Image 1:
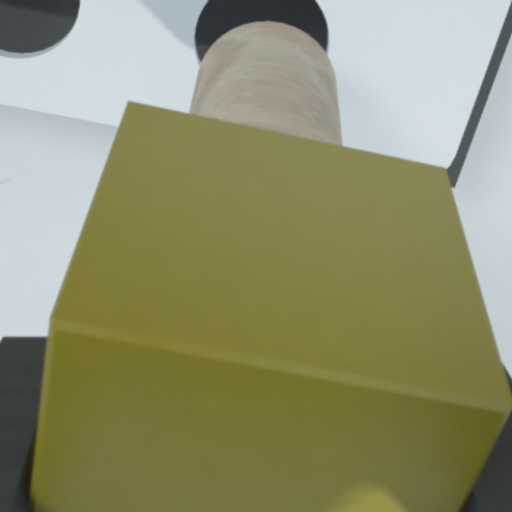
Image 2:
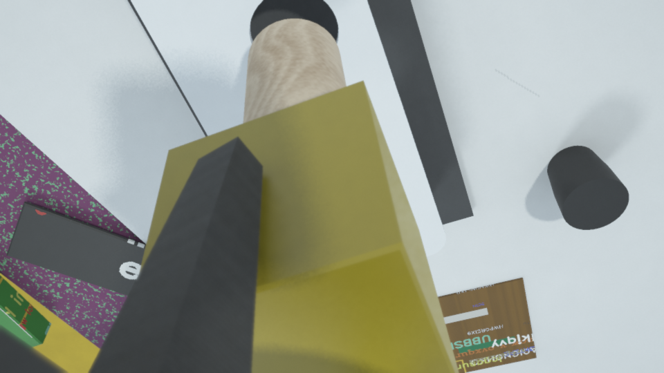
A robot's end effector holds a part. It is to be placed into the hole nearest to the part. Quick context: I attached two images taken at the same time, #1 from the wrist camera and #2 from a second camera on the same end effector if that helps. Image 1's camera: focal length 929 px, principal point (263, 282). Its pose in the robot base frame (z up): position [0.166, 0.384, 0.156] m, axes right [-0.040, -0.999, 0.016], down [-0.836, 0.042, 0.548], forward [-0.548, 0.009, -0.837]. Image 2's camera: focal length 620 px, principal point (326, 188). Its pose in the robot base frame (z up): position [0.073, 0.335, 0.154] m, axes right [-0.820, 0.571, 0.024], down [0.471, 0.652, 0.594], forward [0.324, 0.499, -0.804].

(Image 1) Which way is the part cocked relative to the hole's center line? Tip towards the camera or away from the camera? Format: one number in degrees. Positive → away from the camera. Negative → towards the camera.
-1
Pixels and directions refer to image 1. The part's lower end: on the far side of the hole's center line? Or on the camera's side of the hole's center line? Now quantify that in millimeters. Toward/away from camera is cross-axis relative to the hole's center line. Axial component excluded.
1 mm to the far side
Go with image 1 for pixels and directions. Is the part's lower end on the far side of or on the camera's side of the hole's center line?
Far side
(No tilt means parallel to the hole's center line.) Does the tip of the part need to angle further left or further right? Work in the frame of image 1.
Further left
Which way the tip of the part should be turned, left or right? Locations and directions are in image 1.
It should be turned to the left.
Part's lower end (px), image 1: (266, 90)
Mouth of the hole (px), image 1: (261, 43)
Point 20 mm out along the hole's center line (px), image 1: (263, 86)
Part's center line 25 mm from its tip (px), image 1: (261, 165)
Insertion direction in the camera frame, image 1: [-0.02, -0.55, 0.84]
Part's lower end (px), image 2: (294, 62)
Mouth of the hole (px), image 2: (294, 33)
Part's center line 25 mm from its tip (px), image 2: (297, 118)
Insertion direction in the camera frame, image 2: [-0.02, -0.59, 0.80]
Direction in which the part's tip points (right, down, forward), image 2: [-0.07, -0.61, 0.79]
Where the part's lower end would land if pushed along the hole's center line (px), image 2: (295, 30)
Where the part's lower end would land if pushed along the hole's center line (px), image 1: (264, 47)
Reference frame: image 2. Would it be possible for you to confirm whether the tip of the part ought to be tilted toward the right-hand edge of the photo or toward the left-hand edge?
It ought to be tilted toward the right-hand edge.
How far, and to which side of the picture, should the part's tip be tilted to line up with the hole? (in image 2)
3° to the right
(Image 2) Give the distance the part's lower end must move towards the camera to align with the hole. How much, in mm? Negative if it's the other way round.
-1
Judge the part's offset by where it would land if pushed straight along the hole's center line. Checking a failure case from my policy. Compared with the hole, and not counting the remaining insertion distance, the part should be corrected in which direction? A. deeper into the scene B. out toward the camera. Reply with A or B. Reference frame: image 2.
A
